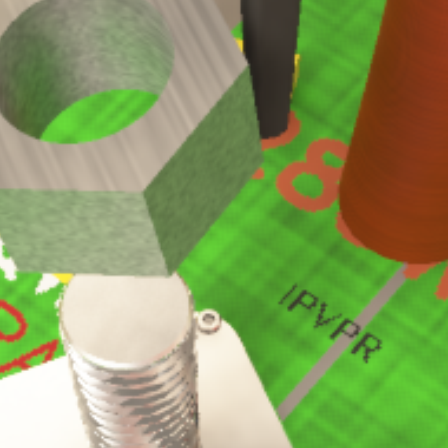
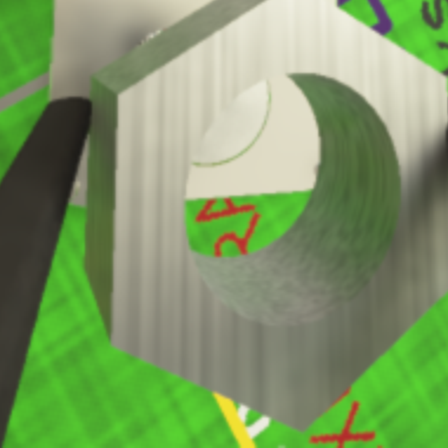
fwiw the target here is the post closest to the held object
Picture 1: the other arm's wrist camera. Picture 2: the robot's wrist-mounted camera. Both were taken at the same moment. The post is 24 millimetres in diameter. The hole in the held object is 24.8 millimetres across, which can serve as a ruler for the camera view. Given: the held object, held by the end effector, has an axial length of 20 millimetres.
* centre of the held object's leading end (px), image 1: (113, 160)
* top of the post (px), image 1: (125, 307)
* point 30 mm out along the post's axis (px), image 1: (109, 195)
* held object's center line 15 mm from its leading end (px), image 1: (90, 90)
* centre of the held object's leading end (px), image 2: (235, 155)
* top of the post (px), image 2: (210, 99)
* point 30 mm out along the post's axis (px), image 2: (245, 125)
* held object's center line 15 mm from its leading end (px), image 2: (279, 182)
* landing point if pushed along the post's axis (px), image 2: (198, 118)
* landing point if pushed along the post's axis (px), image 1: (130, 288)
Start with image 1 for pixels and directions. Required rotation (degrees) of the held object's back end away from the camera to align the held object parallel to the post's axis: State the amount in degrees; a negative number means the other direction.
+1.2
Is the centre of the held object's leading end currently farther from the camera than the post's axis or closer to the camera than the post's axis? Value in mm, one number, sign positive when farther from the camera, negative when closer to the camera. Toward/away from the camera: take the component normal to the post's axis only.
+4
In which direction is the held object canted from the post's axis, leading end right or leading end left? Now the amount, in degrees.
7.5 degrees right
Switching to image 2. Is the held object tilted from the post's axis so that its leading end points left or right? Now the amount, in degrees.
7.6 degrees left
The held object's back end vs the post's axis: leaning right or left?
right
